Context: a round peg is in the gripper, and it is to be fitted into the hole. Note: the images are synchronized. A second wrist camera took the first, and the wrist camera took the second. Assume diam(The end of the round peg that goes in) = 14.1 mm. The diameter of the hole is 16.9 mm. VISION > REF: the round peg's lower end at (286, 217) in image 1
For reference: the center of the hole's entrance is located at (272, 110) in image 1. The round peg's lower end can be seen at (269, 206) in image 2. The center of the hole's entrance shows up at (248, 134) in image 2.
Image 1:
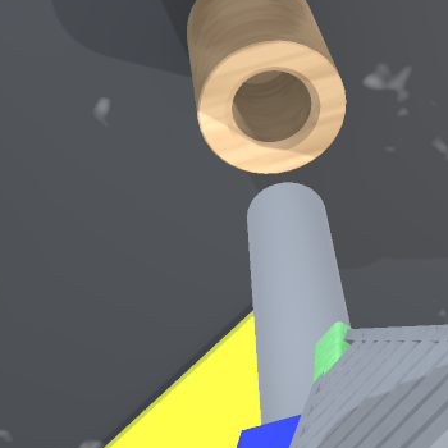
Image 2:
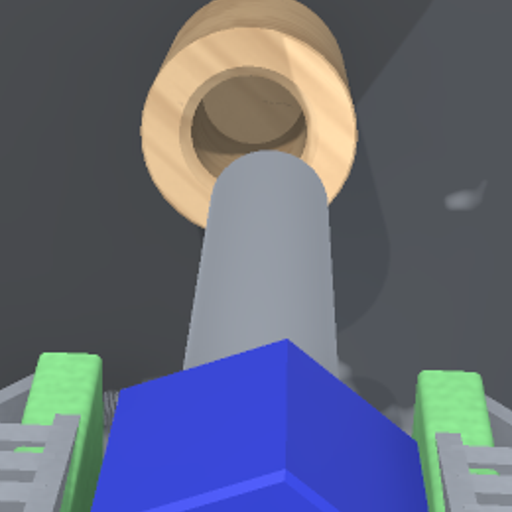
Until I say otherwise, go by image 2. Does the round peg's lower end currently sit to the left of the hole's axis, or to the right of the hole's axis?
Right
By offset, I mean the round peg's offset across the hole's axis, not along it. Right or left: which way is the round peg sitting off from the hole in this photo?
right
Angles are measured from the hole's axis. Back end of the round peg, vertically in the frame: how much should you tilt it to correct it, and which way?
5°, up
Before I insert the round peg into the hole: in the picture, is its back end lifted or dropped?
Dropped
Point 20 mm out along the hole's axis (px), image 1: (286, 159)
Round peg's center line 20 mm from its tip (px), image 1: (295, 281)
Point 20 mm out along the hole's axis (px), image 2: (244, 169)
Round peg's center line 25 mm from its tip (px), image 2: (264, 293)
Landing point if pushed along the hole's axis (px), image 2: (272, 138)
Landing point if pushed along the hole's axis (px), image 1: (262, 122)
